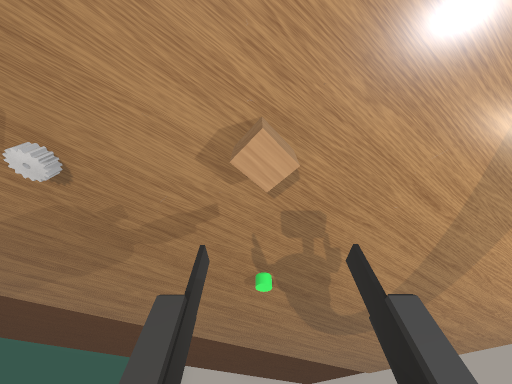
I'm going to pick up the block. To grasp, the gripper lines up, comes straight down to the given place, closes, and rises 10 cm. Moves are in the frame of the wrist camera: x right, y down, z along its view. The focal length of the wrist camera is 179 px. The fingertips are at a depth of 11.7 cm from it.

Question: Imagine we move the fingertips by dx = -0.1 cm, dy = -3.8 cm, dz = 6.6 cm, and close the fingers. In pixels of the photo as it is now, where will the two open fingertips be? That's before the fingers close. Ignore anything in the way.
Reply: (223, 194) and (313, 193)

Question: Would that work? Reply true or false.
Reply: false

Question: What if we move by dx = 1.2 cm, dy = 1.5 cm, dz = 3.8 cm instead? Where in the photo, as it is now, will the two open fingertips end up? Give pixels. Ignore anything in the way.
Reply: (233, 255) and (339, 255)

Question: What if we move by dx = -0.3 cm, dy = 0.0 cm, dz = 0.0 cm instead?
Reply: (203, 252) and (344, 252)

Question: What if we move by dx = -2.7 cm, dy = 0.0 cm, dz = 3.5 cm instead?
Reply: (186, 239) and (295, 238)

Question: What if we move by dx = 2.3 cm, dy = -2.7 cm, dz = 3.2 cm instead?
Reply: (245, 207) and (357, 206)

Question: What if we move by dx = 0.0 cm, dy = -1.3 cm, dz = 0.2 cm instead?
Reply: (208, 232) and (347, 231)

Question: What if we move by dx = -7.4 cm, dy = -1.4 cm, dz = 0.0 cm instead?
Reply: (95, 230) and (234, 229)

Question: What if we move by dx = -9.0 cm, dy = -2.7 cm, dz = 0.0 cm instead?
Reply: (70, 212) and (209, 210)
